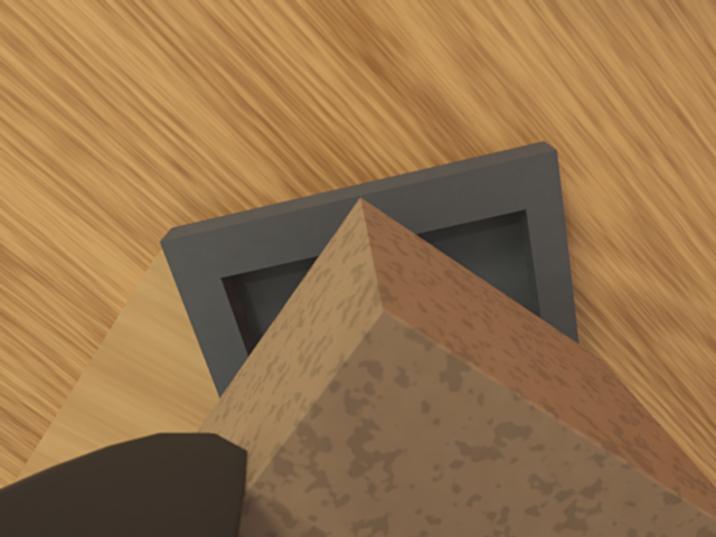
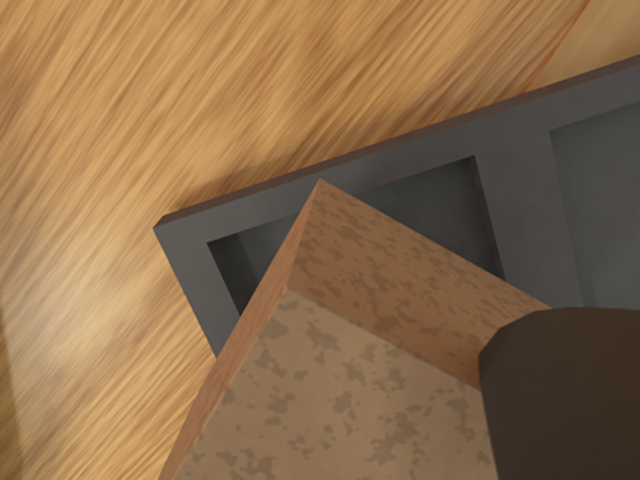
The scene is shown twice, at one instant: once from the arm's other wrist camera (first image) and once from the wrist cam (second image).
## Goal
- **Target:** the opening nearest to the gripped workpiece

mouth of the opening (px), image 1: (402, 374)
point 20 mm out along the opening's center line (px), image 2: (385, 365)
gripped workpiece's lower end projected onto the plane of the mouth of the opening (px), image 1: (393, 365)
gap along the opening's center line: 12.3 mm
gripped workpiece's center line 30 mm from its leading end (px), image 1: (416, 499)
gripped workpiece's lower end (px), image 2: (371, 353)
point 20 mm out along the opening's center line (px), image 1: (409, 431)
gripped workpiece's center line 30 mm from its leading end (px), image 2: (373, 446)

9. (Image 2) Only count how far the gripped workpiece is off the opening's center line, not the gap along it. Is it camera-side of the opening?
No.
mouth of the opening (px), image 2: (377, 317)
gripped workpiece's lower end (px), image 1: (397, 397)
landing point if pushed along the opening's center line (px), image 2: (367, 324)

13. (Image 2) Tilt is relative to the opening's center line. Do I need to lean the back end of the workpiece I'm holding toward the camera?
No.

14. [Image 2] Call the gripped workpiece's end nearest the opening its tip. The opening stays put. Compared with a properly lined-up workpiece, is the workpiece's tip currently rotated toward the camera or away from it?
The tip is rotated 2° away from the camera.
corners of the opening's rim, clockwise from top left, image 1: (220, 277), (526, 209), (560, 459), (301, 508)
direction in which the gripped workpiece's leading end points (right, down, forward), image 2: [0.08, -0.35, 0.93]

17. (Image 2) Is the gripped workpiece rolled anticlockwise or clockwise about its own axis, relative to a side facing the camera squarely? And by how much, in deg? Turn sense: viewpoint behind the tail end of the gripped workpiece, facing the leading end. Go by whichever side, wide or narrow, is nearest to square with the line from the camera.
clockwise, 32 degrees
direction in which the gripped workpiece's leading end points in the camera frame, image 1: [-0.04, -0.33, 0.94]

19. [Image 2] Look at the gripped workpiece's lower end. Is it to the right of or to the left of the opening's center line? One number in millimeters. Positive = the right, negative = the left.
-2.6

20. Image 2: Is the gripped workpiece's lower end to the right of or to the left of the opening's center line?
left

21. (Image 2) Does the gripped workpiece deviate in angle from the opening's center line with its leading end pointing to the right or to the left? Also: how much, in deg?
right, 3 degrees

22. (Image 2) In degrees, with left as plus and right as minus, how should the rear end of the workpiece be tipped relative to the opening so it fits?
-3°
